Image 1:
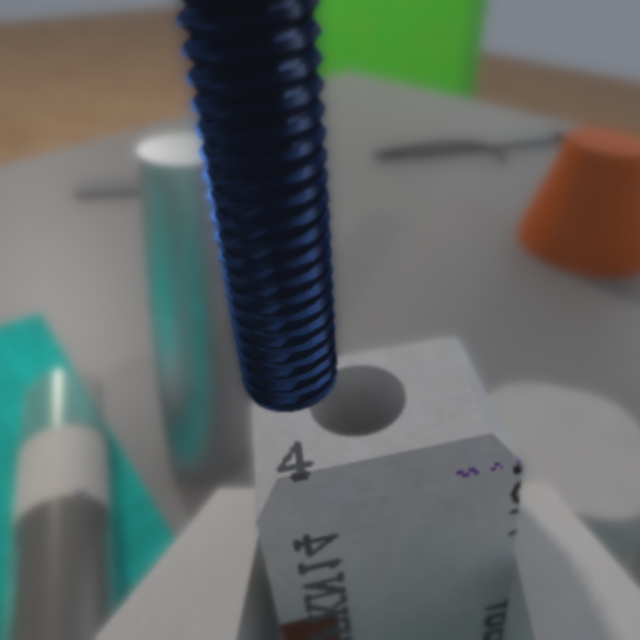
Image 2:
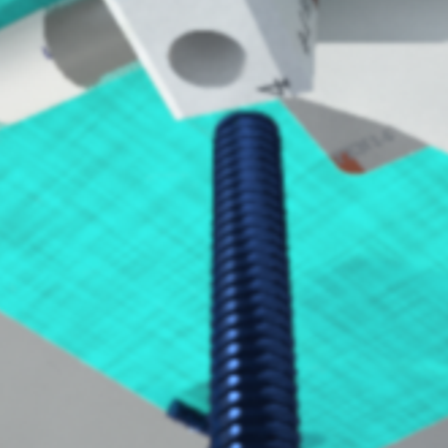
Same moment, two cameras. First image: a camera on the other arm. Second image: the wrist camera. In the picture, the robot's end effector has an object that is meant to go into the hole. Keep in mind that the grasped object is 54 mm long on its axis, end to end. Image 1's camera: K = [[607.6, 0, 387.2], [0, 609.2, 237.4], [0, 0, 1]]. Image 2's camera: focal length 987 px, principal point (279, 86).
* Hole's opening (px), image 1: (357, 398)
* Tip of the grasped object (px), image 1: (290, 376)
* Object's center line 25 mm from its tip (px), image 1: (257, 85)
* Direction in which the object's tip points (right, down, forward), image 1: [-0.02, 0.81, 0.59]
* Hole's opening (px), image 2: (207, 59)
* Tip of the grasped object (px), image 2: (247, 133)
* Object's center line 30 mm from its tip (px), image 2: (253, 366)
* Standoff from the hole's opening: 7.1 mm
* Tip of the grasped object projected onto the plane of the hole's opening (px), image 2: (252, 88)
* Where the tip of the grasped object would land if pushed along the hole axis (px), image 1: (300, 436)

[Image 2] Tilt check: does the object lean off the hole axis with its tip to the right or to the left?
Left

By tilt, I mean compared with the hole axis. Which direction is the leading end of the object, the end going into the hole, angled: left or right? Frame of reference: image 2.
left

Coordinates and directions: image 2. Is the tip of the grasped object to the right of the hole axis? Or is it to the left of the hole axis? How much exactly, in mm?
Right, 5.5 mm

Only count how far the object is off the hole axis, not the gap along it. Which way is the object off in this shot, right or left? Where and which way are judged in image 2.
It's off to the right.

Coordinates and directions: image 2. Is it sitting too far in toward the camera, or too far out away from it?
Too far out away from it

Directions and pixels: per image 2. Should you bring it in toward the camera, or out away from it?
In toward the camera

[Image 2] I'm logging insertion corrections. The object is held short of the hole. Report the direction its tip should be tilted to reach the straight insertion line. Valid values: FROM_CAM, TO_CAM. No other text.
TO_CAM
